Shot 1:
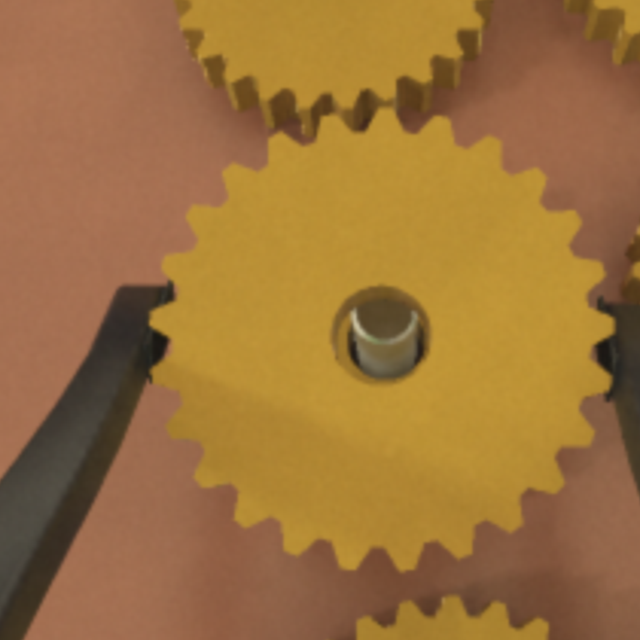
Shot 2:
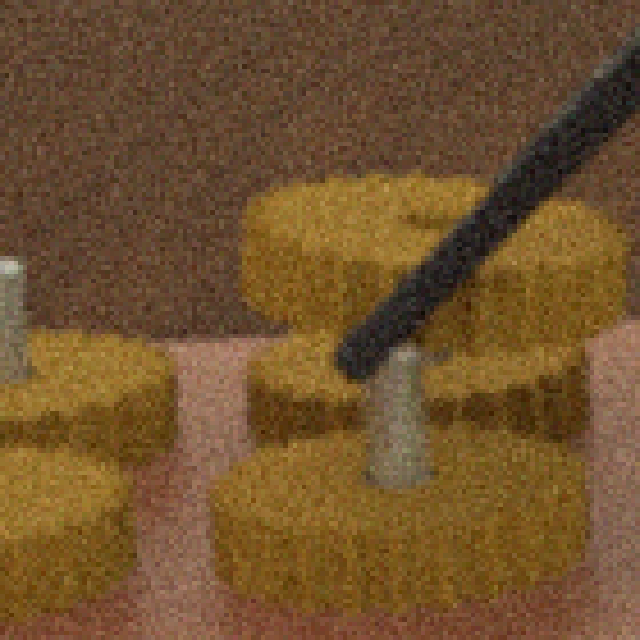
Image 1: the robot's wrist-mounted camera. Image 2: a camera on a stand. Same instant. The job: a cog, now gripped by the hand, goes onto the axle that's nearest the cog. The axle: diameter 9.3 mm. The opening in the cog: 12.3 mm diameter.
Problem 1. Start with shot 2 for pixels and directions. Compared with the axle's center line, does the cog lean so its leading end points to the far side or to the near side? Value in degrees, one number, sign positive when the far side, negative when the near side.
1
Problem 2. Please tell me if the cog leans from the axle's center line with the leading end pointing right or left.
Left
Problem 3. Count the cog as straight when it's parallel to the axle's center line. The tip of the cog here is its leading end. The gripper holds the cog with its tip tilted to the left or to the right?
The tip is tilted to the left.
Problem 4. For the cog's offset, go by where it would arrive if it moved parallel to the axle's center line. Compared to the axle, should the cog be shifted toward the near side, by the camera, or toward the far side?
Toward the far side, 1.5 mm.
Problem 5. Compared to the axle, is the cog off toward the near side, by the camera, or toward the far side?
Toward the near side, 1.5 mm.
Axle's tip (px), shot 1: [384, 311]
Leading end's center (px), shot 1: [382, 345]
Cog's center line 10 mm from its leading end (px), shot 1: [381, 337]
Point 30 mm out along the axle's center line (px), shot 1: [381, 246]
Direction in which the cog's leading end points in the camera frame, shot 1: [-0.01, 0.05, 1.00]
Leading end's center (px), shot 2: [432, 301]
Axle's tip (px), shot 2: [391, 356]
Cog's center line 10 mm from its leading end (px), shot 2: [437, 236]
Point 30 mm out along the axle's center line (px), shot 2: [380, 161]
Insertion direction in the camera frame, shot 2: [0.04, 0.98, 0.20]
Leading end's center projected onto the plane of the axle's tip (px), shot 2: [435, 356]
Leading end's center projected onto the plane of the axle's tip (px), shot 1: [383, 358]
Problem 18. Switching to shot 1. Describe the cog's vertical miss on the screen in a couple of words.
Too far down
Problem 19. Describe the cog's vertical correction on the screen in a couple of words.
Move it up
